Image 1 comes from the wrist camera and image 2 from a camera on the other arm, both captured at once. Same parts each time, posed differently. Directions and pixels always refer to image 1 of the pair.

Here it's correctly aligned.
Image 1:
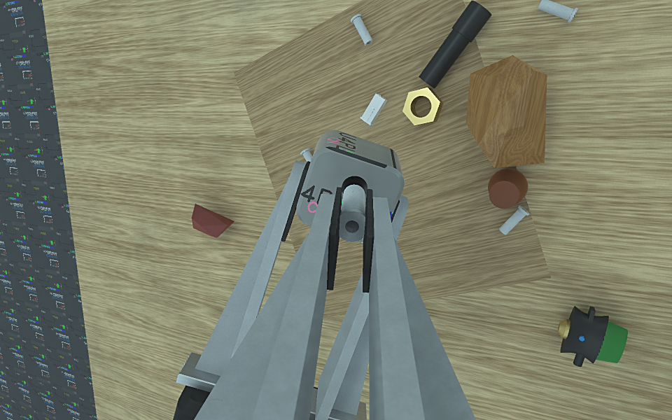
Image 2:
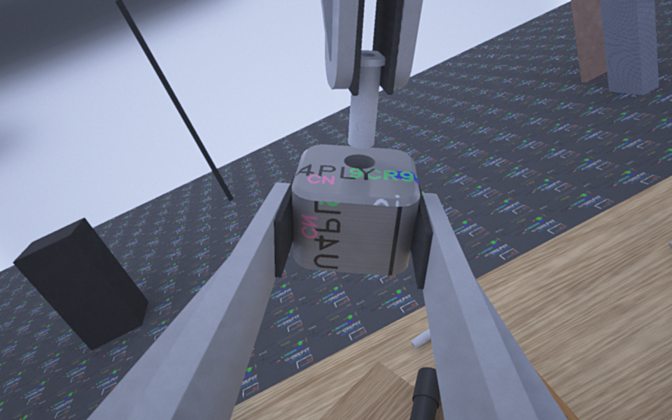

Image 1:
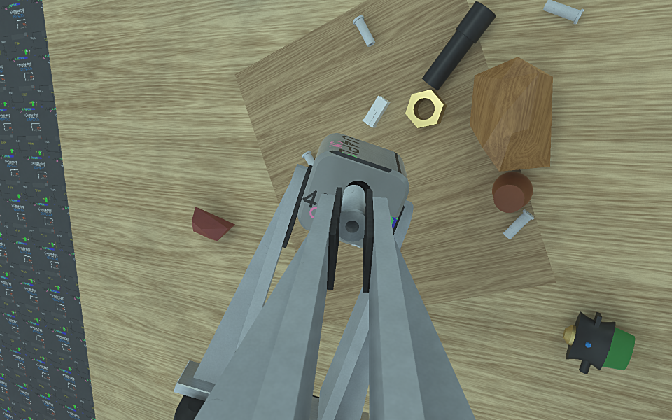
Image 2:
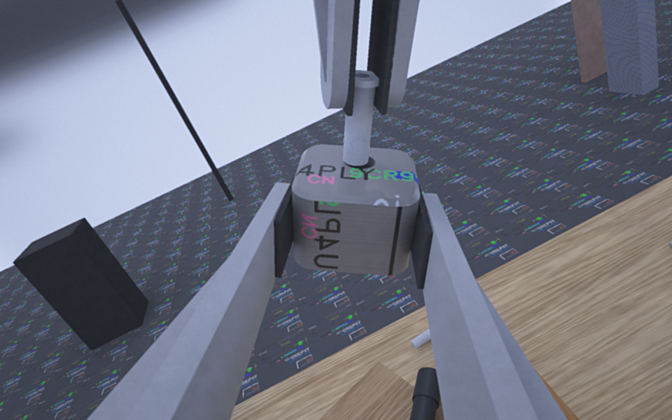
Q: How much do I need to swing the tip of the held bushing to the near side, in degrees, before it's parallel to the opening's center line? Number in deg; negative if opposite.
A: 0
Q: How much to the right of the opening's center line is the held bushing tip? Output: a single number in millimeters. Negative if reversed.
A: -1.6
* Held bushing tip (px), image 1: (354, 194)

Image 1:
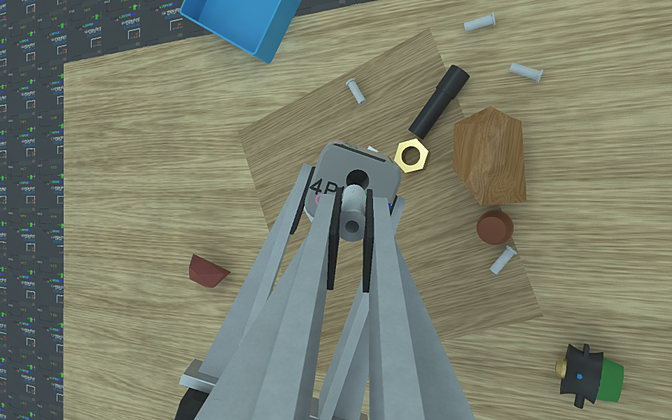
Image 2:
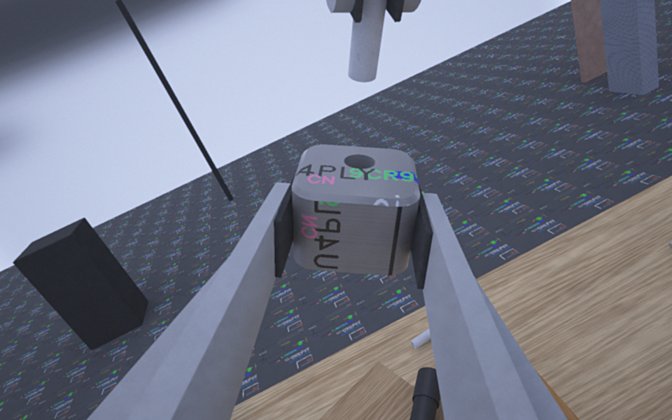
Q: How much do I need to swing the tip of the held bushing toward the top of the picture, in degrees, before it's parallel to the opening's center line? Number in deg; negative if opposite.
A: -11
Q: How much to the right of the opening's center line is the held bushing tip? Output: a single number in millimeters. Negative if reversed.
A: -1.6
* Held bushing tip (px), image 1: (354, 194)
